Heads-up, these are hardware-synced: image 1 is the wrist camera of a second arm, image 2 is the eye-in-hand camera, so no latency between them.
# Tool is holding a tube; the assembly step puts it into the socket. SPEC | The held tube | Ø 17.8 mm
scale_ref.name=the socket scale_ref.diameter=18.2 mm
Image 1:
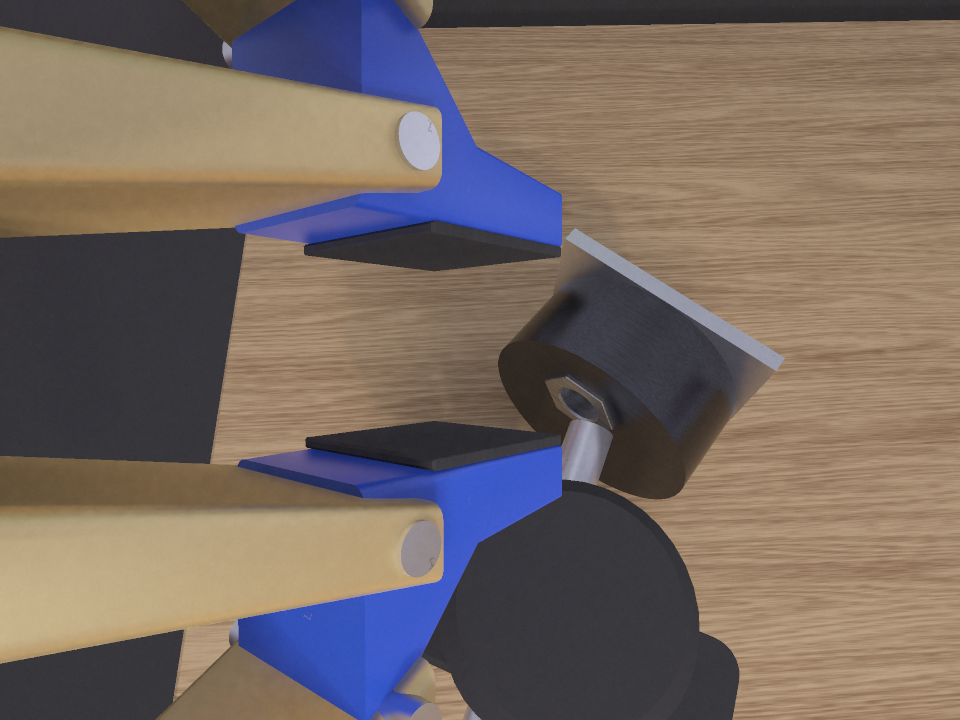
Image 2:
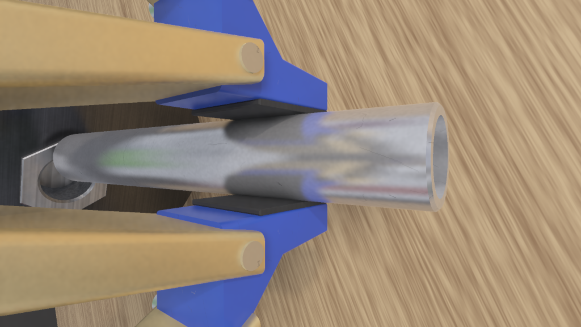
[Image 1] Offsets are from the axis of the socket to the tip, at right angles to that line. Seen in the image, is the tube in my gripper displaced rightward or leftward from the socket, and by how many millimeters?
Rightward, 10 mm
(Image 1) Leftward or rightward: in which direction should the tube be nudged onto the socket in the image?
Leftward
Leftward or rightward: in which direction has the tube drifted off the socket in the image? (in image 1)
Rightward
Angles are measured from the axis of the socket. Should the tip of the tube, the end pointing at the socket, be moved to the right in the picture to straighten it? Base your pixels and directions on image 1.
Yes
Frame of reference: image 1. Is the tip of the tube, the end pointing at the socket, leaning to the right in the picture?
No
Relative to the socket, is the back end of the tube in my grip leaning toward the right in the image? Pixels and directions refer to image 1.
Yes
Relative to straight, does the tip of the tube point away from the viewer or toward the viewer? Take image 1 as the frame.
toward
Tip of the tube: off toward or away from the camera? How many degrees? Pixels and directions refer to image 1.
Toward, 4°
